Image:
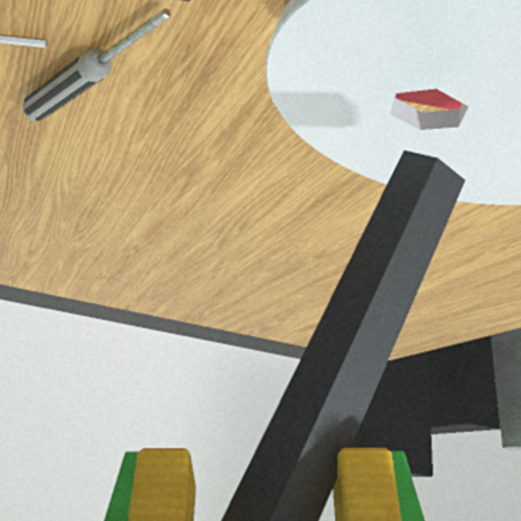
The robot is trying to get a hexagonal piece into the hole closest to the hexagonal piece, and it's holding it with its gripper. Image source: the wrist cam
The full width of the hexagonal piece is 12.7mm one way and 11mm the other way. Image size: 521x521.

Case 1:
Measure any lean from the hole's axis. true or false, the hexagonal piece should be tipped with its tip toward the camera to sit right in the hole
false

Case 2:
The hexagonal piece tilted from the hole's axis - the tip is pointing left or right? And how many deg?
18° right

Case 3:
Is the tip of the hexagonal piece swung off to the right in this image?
Yes.
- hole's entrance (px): (427, 110)
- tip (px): (430, 171)
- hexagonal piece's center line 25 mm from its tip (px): (368, 306)
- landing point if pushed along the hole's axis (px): (435, 113)
